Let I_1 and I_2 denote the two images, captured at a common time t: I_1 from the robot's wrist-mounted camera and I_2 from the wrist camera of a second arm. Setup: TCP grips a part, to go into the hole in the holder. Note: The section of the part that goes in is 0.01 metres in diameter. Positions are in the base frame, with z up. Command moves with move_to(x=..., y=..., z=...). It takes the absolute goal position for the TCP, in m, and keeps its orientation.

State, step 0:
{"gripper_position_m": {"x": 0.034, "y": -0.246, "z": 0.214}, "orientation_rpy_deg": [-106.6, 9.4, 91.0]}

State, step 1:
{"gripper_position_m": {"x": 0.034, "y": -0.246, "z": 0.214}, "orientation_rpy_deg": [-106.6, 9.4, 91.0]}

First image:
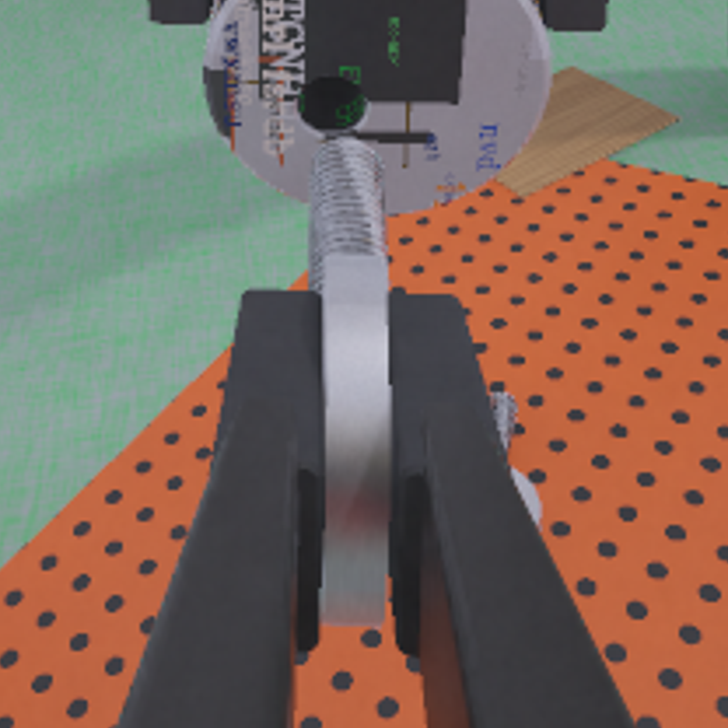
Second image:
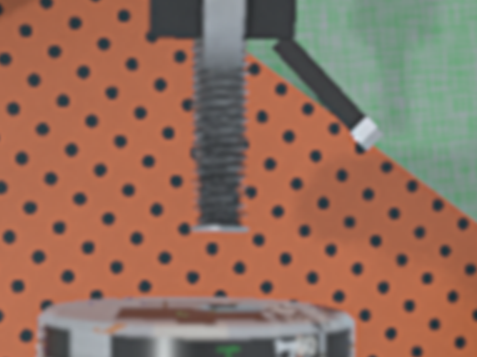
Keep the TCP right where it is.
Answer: move_to(x=0.034, y=-0.246, z=0.214)
